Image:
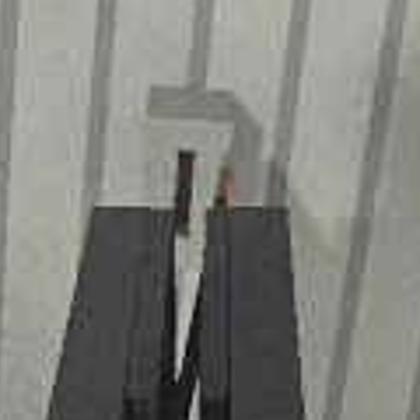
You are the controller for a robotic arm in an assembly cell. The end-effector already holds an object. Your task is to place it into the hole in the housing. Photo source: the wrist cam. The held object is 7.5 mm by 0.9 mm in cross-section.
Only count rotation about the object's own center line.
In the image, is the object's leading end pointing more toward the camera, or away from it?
Away
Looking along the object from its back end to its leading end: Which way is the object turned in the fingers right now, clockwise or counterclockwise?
Clockwise
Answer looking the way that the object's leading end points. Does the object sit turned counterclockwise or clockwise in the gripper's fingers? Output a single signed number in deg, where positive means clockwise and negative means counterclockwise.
6
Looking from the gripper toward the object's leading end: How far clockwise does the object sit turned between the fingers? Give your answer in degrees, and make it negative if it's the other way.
6
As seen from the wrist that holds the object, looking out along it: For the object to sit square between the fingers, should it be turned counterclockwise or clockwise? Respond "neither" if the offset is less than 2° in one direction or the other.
Counterclockwise
